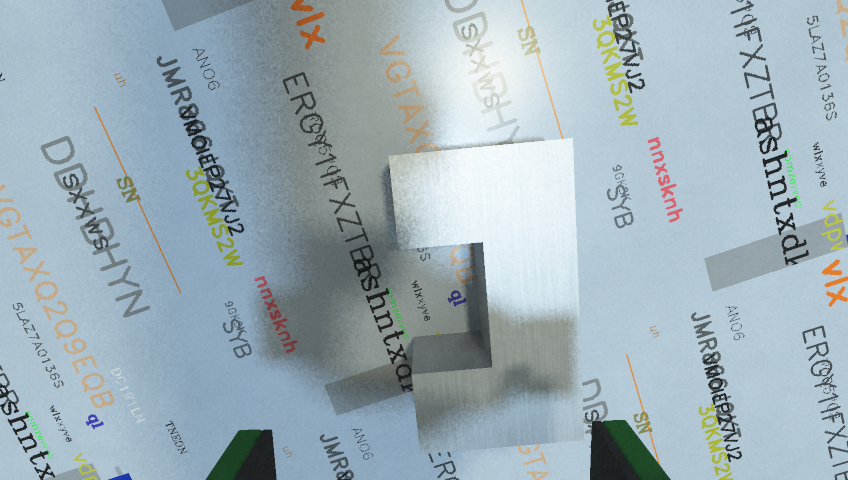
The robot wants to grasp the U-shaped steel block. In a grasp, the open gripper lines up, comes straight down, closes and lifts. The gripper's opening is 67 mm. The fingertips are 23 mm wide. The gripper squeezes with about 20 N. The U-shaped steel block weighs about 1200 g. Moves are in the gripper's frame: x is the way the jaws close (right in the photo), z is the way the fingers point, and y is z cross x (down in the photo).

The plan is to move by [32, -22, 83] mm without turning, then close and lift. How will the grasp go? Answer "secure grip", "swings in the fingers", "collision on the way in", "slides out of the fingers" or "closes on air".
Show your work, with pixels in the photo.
Open fingertips: [422, 277] and [599, 272]
Their height above the table: 7 mm
Way in: clear.
The fingers overlap it by 26 mm from their tips.
Width at the pads: 30 mm
Once gripped, the pads press on it head-on.
Weight: about 1200 g
Center of mass: [495, 290], 10 mm horizontally from the middle of where it's gripped
The pads can hold that.
Answer: secure grip
